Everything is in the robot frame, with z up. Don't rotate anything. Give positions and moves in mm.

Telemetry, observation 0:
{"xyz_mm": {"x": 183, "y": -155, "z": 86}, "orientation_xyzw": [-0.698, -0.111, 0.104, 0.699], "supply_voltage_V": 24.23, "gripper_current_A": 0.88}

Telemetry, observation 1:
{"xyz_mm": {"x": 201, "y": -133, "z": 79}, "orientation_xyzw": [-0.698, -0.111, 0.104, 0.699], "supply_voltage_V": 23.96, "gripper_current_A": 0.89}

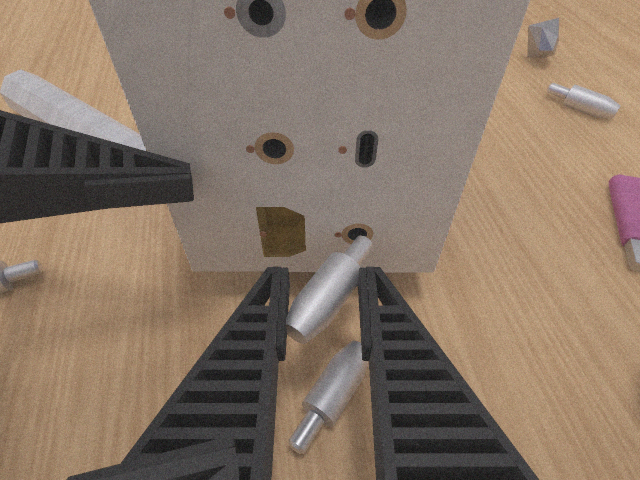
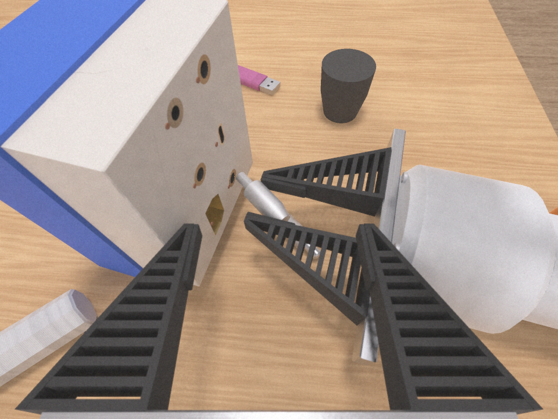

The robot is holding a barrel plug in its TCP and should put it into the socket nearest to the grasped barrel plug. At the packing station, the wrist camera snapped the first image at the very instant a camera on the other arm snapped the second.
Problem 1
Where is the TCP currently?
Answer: {"x": 201, "y": -133, "z": 79}
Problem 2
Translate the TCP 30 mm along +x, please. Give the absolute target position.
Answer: {"x": 231, "y": -133, "z": 79}
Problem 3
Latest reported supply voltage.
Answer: 23.96 V
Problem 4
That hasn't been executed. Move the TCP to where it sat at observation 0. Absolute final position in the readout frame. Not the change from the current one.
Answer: {"x": 183, "y": -155, "z": 86}
